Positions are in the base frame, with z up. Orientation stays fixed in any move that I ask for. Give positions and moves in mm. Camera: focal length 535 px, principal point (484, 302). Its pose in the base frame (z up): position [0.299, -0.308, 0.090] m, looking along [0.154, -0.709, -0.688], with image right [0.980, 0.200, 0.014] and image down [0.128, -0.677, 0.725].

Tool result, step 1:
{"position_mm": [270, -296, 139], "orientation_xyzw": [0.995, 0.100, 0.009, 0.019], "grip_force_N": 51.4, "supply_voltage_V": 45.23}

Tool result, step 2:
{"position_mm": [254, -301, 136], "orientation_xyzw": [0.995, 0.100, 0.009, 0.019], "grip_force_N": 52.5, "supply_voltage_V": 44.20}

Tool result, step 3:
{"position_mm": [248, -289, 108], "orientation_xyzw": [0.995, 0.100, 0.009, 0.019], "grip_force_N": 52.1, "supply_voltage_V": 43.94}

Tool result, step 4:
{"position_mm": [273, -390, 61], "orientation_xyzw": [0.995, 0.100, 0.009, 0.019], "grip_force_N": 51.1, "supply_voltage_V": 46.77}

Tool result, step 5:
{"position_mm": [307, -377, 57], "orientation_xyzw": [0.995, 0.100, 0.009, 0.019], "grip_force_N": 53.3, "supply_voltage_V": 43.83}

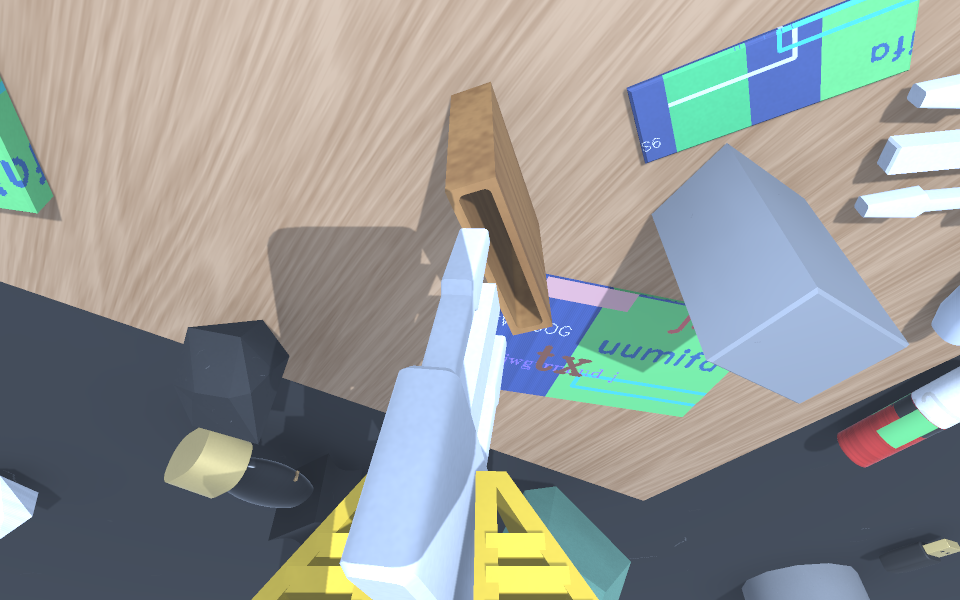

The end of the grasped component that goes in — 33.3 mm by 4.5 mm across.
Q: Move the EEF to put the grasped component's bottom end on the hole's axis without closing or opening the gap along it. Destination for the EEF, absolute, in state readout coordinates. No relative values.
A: [310, -376, 57]
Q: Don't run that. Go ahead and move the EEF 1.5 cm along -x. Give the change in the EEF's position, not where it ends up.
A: [-15, 0, 0]
